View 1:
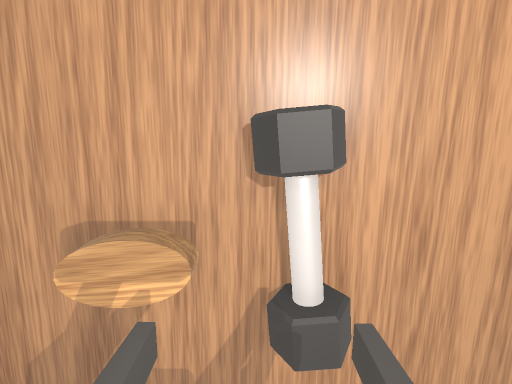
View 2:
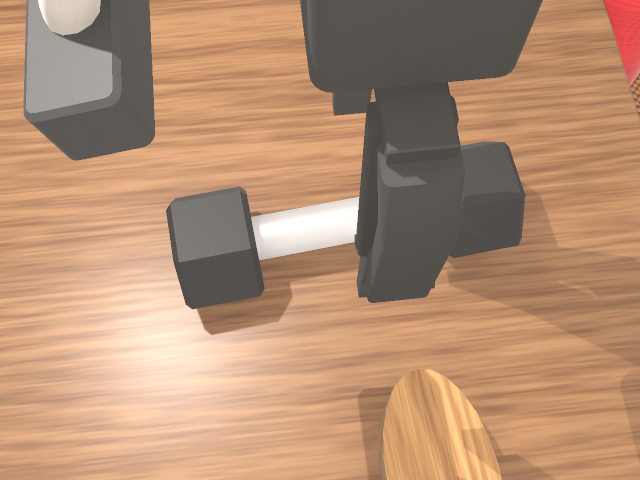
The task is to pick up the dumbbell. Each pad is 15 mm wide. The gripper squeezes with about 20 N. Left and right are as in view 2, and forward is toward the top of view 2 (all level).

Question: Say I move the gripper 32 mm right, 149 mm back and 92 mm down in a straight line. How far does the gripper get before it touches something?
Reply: All the way
